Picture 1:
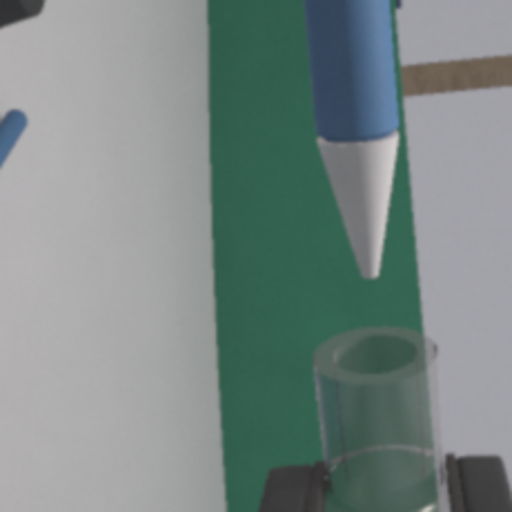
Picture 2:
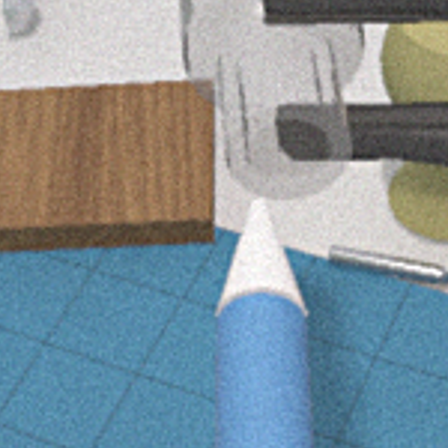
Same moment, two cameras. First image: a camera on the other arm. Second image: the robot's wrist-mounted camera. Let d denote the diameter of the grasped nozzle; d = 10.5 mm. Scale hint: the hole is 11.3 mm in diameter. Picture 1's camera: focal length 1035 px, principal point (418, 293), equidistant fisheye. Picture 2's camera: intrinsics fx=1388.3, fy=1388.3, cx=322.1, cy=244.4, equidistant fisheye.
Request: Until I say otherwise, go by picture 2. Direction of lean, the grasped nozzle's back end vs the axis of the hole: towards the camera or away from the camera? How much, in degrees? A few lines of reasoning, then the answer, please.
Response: If it were straight, the grasped nozzle would be seen about 43° from end-on
It's seen about 44° from end-on
Its back end leans 44 - 43 = 1° away from the camera, so its tip points towards the camera
Answer: Away, 1 degree
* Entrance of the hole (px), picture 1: (375, 354)
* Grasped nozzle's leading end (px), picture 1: (370, 275)
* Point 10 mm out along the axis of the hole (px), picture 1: (369, 285)
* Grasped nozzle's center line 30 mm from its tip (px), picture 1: (350, 51)
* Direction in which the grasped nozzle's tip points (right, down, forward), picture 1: [0.07, 0.94, 0.35]
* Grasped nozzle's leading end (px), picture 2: (259, 205)
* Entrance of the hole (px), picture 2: (289, 153)
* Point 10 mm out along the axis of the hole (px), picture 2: (296, 204)
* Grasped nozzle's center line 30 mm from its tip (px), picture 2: (263, 391)
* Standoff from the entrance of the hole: 9.4 mm
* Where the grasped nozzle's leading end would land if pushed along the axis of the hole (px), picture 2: (253, 157)
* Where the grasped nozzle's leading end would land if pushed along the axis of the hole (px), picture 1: (375, 338)
